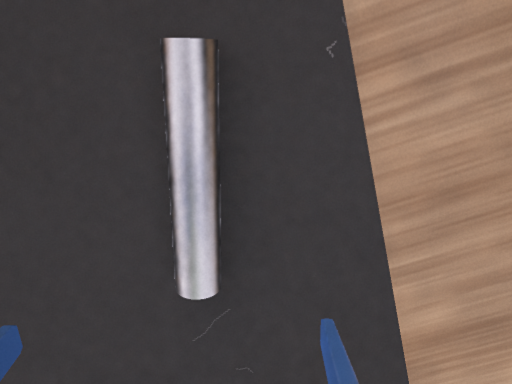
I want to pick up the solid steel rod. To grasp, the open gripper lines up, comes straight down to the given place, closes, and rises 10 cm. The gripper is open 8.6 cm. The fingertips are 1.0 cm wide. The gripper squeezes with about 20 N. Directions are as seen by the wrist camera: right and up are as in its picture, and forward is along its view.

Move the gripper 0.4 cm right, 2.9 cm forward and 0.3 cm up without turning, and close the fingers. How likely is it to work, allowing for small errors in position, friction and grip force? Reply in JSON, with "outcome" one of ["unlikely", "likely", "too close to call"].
{"outcome": "unlikely"}

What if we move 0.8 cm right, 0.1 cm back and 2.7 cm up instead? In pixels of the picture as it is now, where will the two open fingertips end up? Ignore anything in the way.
(45, 241) and (349, 234)
